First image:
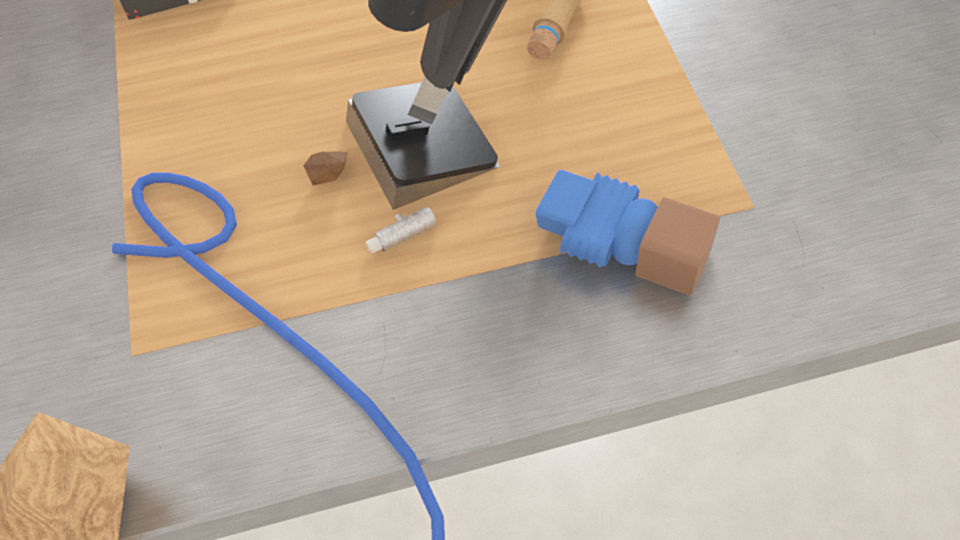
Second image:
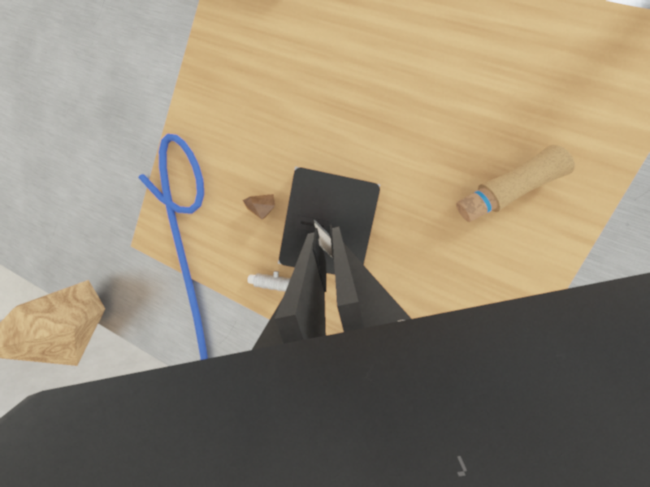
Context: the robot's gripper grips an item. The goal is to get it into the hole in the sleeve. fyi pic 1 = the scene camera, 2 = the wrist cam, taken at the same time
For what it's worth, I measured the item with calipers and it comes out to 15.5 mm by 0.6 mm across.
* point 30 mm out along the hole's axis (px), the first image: (415, 84)

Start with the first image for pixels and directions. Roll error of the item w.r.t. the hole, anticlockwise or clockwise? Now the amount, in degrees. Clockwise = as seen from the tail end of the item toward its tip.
clockwise, 35 degrees

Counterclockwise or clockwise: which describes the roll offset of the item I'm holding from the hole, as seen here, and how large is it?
Clockwise, 35°.
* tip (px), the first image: (419, 119)
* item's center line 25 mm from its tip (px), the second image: (324, 237)

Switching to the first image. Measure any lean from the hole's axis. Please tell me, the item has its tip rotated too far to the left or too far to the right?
Too far to the left.

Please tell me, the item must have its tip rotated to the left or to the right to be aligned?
To the right.
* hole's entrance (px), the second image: (312, 224)
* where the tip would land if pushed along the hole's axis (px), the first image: (419, 122)
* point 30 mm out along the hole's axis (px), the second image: (312, 227)

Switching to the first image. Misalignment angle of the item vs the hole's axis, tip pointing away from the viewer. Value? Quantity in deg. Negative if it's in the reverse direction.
+7

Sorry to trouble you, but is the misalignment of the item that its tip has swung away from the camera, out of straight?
Yes
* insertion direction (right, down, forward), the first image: [-0.19, 0.63, 0.75]
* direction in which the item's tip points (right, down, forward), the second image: [-0.09, -0.32, 0.94]
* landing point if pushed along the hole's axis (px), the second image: (321, 226)
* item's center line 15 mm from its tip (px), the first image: (427, 103)

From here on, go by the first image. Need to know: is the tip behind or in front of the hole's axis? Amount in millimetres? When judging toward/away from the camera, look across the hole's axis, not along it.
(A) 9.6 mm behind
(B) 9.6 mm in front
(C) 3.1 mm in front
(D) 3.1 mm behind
D
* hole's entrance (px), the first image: (408, 123)
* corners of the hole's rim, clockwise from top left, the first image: (394, 125), (420, 120), (421, 122), (395, 127)

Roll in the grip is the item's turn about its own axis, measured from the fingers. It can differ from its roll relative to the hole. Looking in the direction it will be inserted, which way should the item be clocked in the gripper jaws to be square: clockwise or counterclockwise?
Clockwise
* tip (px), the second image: (321, 227)
